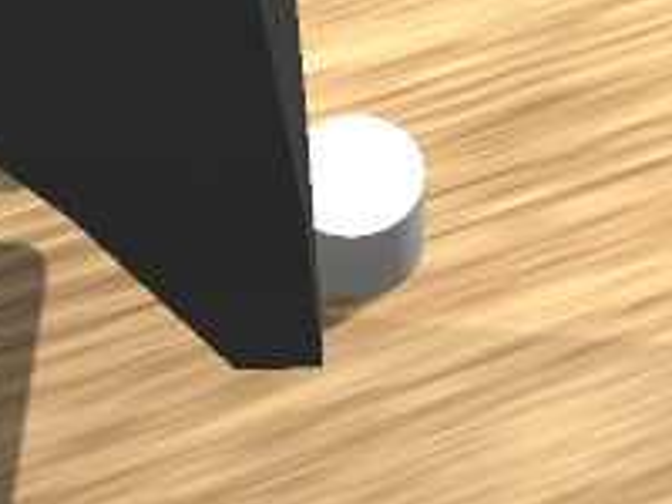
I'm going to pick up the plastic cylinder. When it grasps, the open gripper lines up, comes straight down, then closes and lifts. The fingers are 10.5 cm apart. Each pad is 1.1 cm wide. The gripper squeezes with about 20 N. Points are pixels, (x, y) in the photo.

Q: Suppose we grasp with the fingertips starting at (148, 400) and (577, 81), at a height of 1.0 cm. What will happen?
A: It's held firmly, and lifts cleanly.
